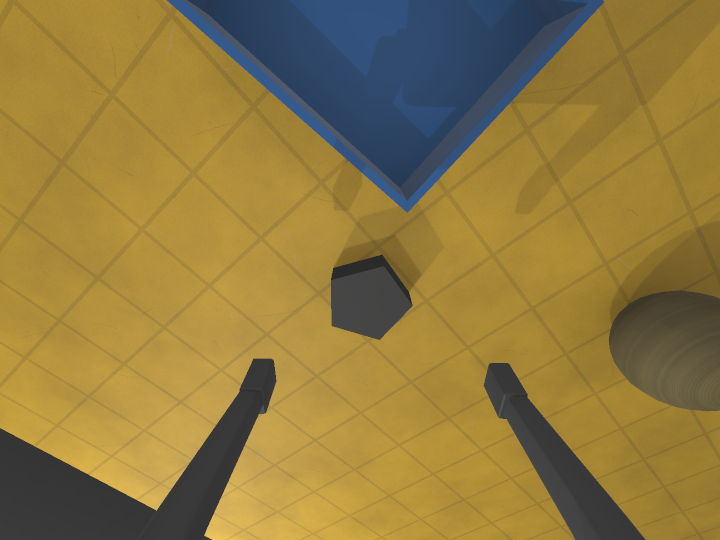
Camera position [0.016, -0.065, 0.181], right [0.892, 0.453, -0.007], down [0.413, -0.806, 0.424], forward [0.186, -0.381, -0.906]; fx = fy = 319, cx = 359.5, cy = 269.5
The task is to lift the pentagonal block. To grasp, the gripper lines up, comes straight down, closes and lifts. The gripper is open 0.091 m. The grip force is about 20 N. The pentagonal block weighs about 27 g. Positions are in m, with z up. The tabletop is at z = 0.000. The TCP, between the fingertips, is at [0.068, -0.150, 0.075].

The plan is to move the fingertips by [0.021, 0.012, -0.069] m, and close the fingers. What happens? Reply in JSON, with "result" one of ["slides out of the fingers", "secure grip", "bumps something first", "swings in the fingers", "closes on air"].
{"result": "bumps something first"}
